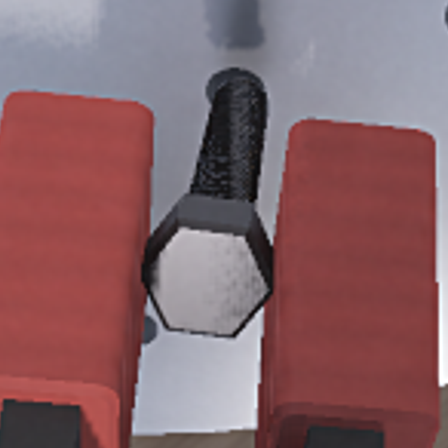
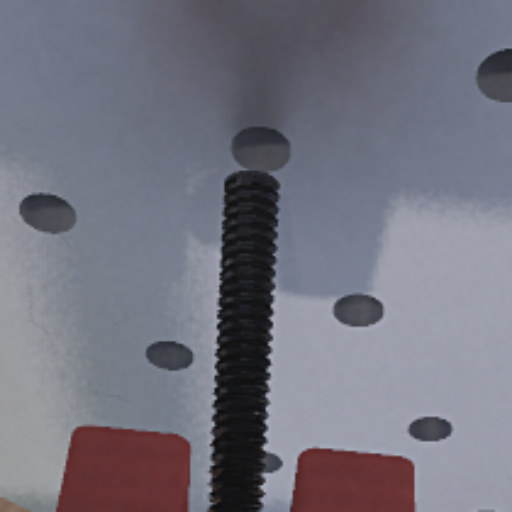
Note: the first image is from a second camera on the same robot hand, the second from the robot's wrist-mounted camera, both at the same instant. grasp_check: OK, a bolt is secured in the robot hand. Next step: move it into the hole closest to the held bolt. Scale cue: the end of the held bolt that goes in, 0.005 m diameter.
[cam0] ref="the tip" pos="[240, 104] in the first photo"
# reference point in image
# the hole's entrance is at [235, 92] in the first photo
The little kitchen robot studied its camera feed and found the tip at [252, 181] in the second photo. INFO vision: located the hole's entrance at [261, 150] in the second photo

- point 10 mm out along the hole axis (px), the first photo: [228, 166]
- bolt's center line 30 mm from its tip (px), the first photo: [215, 233]
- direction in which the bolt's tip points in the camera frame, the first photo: [0.01, -0.40, 0.92]
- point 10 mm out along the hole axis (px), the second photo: [254, 239]
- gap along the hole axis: 3 mm
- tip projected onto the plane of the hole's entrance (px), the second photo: [254, 157]
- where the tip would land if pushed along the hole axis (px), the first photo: [242, 85]

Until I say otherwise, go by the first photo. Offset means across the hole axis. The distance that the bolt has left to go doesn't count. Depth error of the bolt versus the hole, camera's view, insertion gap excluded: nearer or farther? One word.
nearer

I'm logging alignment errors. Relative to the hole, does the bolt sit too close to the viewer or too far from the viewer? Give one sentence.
It sits too close to the viewer.

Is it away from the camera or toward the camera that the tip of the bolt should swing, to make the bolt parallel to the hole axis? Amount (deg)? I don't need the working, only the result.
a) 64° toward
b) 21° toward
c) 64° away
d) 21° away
b

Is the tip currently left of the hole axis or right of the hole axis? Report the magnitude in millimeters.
right, 1 mm
